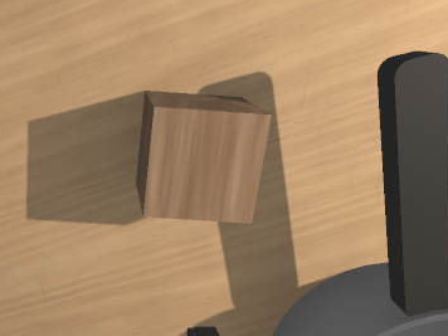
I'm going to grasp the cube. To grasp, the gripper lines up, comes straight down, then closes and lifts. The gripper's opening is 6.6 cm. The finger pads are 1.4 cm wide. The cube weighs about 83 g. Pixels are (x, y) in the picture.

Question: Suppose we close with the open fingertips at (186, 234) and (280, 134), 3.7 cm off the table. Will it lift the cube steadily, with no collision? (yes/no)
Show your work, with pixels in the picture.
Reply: Way in: clear.
The fingers overlap it by 1.5 cm from their tips.
They meet a corner or a slope.
That's too steep for friction to hold.
Answer: no
